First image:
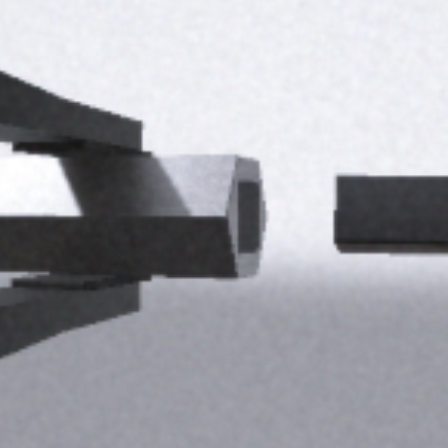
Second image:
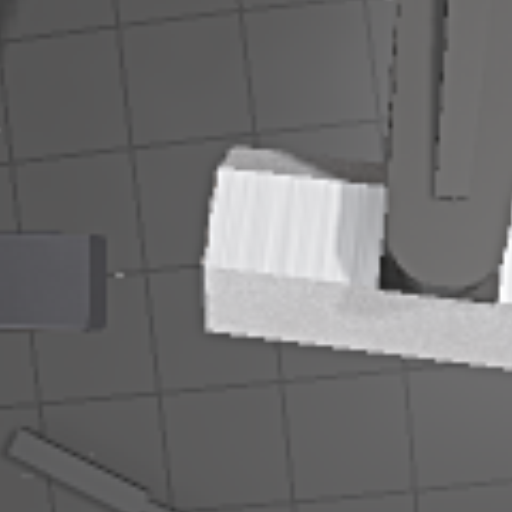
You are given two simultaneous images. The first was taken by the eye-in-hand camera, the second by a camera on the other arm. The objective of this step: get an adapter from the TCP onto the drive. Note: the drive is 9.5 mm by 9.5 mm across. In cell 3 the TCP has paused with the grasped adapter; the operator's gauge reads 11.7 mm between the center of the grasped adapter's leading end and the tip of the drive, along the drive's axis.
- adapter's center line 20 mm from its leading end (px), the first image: (116, 215)
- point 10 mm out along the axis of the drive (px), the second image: (197, 284)
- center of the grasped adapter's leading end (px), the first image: (248, 217)
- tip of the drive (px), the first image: (337, 215)
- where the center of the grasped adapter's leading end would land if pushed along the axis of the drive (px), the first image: (334, 218)
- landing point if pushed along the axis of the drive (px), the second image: (101, 235)
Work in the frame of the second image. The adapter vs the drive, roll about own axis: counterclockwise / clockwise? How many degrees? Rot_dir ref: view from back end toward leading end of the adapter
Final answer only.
11.4° clockwise
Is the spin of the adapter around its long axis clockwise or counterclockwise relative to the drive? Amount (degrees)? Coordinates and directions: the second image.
11.4° clockwise
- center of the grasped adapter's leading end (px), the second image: (217, 236)
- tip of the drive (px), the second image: (98, 283)
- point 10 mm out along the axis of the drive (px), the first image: (267, 214)
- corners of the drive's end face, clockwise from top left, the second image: (89, 233), (107, 237), (105, 329), (88, 332)
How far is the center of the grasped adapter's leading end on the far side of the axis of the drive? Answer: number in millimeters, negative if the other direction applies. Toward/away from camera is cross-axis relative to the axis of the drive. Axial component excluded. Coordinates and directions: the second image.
1.5
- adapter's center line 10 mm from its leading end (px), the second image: (316, 248)
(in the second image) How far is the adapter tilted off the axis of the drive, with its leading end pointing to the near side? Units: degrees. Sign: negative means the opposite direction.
-1.2
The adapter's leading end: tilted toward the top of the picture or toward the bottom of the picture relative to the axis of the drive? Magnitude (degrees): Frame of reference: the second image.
5.8° up
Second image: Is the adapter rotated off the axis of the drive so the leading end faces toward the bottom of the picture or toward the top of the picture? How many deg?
5.8° up
